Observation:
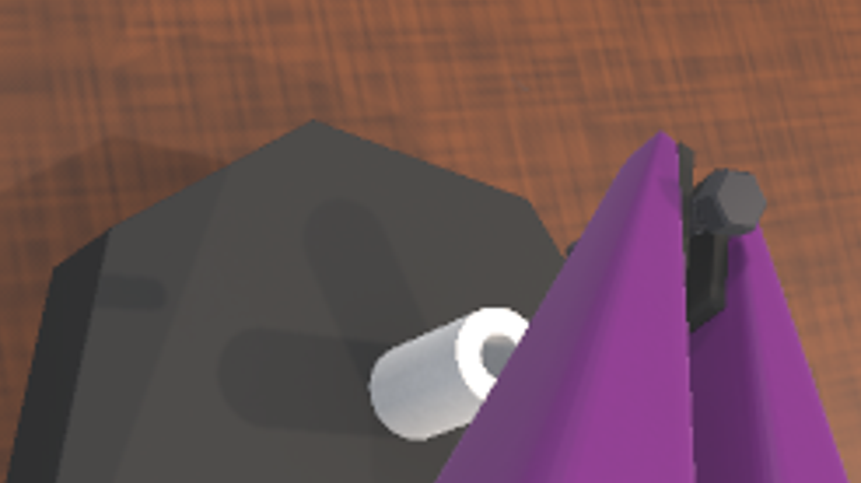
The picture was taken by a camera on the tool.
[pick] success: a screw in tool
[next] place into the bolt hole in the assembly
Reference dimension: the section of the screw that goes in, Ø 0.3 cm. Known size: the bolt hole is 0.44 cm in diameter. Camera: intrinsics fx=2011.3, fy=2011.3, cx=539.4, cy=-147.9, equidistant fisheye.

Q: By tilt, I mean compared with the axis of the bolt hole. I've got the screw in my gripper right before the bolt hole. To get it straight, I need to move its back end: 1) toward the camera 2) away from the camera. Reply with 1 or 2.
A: 2
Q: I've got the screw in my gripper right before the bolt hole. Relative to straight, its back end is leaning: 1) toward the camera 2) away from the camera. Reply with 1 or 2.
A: 1
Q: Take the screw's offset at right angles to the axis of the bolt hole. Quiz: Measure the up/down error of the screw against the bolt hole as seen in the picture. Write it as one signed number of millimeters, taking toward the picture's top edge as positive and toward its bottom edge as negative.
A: +5 mm
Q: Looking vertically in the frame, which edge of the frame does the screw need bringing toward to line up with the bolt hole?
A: The bottom edge
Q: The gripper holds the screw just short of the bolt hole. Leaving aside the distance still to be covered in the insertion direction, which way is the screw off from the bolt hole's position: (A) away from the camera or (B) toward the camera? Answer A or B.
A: A
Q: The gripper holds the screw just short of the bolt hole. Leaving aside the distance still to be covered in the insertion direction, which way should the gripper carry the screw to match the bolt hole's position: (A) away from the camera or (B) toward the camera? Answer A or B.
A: B
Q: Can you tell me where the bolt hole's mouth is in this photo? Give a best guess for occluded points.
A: (500, 356)
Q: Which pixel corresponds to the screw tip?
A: (578, 257)
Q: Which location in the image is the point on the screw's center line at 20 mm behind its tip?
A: (710, 210)
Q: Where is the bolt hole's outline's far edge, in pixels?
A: (518, 348)
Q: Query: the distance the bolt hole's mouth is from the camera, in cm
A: 18.3 cm
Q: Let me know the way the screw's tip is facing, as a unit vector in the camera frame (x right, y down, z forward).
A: [-0.50, 0.35, 0.79]
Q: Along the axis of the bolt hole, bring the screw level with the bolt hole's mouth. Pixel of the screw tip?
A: (506, 290)
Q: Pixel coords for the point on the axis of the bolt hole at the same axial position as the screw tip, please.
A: (573, 326)
